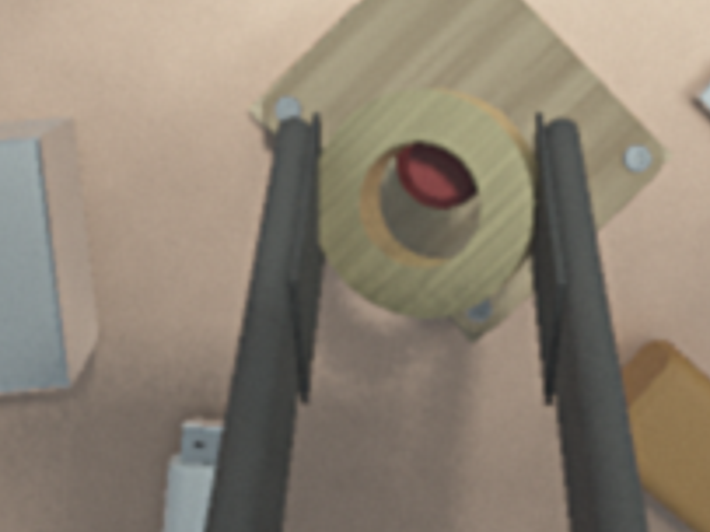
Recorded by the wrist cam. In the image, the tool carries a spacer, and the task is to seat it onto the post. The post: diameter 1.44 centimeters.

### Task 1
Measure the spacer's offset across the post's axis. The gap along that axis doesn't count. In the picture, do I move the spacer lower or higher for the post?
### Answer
Move it higher in the picture.

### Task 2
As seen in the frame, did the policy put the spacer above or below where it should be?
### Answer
Below

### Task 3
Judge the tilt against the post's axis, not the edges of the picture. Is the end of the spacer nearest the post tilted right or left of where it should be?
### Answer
right

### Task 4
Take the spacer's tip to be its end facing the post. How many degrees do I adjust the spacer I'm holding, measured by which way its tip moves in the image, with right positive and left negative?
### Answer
-16°
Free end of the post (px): (443, 162)
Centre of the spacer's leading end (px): (436, 199)
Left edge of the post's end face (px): (408, 162)
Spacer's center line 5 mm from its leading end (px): (426, 202)
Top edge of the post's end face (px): (443, 127)
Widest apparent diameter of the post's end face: 70 px
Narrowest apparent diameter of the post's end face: 69 px
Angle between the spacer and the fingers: 38°
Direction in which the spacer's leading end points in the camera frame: [0.30, -0.05, 0.95]
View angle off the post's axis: 3°

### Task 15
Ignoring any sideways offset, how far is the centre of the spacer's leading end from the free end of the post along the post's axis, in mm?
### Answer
Can't tell exactly when looking along the axis: about 0 to 13 mm. A side view would settle it.
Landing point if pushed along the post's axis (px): (435, 196)
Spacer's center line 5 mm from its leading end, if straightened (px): (436, 201)
